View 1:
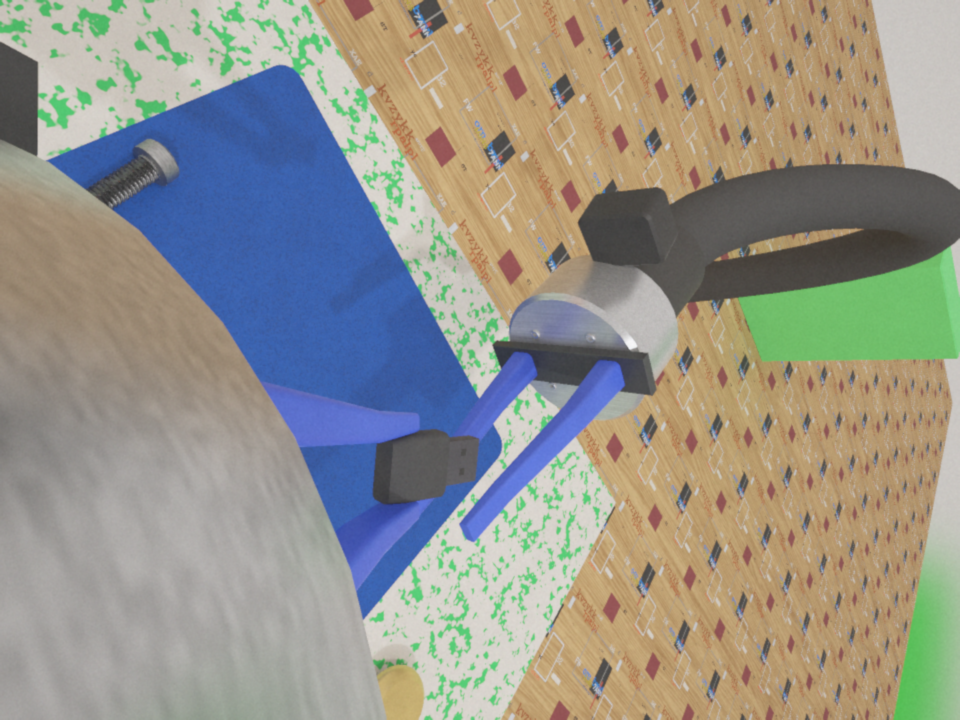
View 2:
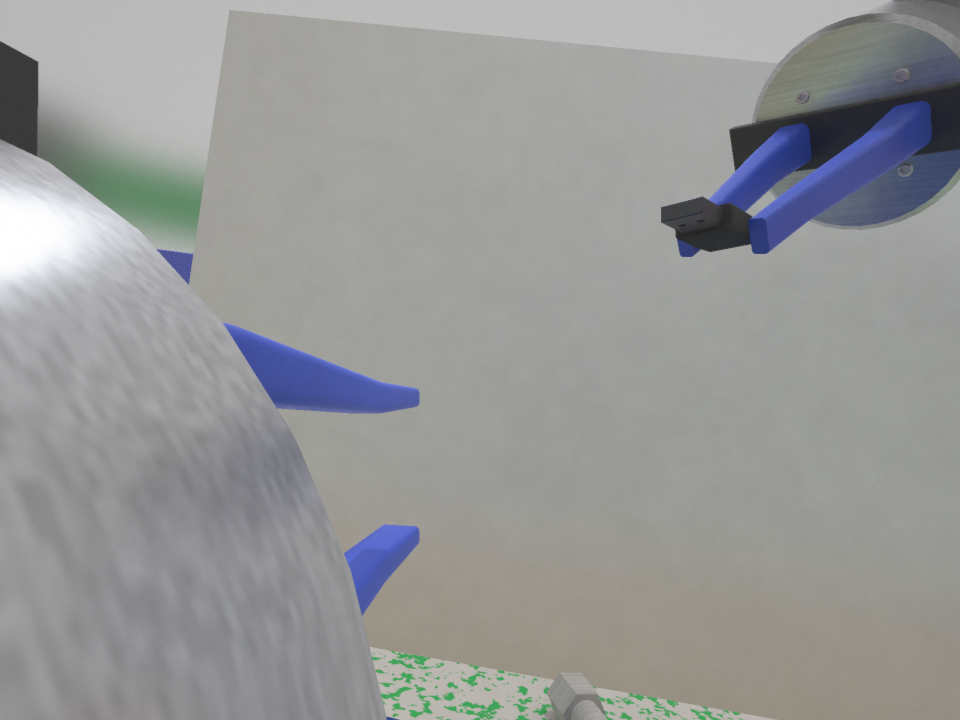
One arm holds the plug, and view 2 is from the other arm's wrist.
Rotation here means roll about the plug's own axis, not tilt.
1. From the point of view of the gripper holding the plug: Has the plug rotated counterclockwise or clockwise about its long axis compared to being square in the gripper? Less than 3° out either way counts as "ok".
Clockwise

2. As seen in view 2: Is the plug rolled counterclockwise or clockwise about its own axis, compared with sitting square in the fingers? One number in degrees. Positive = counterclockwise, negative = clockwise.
8
